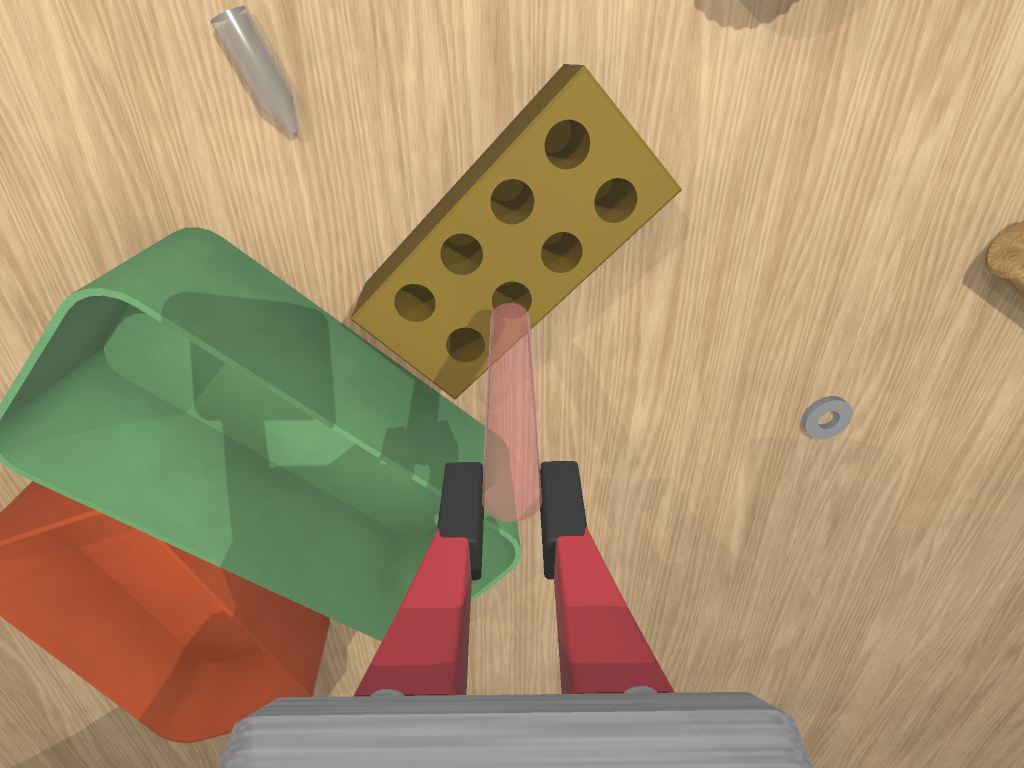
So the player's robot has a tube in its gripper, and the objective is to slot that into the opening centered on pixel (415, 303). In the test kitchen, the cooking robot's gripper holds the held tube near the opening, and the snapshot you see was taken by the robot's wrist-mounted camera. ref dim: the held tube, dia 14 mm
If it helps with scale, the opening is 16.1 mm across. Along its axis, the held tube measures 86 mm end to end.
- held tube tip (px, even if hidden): (510,319)
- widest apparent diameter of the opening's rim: 42 px
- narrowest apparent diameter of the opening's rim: 38 px
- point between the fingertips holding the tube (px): (511,481)
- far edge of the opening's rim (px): (415,321)
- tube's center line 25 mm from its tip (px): (510,357)
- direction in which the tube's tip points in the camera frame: [-0.01, -0.59, 0.81]
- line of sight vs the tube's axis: 29 degrees
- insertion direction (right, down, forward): [-0.08, -0.51, 0.86]
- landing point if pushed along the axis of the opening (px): (505,294)
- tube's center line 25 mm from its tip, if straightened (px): (516,350)
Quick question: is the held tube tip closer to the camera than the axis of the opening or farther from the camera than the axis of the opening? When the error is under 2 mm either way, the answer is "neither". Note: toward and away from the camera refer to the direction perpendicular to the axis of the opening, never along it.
closer
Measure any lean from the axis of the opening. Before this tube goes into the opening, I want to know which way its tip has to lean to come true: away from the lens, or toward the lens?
Away from the lens
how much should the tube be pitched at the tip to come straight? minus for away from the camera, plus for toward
-6°
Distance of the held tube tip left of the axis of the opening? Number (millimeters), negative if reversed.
-36
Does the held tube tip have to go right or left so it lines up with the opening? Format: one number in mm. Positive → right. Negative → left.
-36
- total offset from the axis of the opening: 36 mm
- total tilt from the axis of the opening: 7 degrees
